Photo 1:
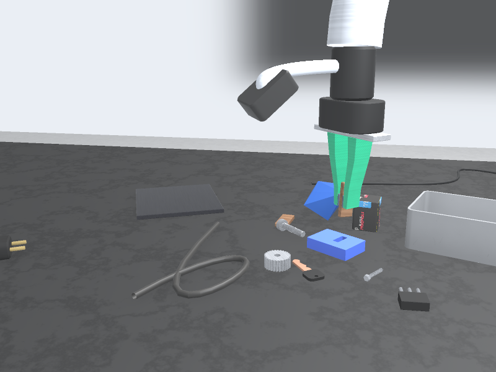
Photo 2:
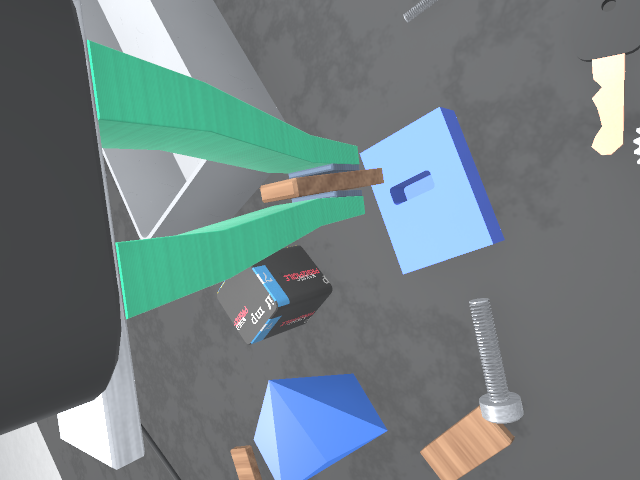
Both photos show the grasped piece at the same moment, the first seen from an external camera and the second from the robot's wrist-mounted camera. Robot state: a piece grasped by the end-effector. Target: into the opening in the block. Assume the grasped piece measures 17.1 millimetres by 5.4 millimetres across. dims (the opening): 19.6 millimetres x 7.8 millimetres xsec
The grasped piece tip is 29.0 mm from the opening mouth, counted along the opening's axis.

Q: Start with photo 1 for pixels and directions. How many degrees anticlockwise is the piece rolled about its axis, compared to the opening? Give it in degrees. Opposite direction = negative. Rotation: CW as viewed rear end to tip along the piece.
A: -15
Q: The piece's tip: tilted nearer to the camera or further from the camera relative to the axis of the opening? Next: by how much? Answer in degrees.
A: nearer, 7 degrees
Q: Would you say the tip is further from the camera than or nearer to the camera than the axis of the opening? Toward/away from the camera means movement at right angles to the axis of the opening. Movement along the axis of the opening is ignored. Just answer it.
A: nearer
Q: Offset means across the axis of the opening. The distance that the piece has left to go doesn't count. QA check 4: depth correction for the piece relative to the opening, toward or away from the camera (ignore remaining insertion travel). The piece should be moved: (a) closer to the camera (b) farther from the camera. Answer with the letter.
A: b
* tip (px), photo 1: [344, 216]
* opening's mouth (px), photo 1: [340, 239]
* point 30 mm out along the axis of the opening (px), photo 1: [341, 215]
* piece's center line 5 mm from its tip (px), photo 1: [345, 212]
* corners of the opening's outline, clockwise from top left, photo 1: [332, 240], [342, 236], [347, 237], [337, 242]
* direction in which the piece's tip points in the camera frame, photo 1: [-0.06, 0.99, 0.15]
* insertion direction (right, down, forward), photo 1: [0.01, 0.96, 0.26]
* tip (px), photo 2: [365, 178]
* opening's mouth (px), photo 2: [411, 188]
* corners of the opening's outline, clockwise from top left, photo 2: [388, 188], [428, 168], [435, 187], [395, 206]
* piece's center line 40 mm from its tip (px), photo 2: [278, 190]
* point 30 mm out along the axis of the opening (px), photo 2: [370, 189]
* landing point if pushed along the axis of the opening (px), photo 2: [405, 178]
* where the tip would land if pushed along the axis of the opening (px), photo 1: [343, 239]
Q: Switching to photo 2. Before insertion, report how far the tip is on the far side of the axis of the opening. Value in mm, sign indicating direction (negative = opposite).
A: 3
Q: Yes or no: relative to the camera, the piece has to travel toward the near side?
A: Yes
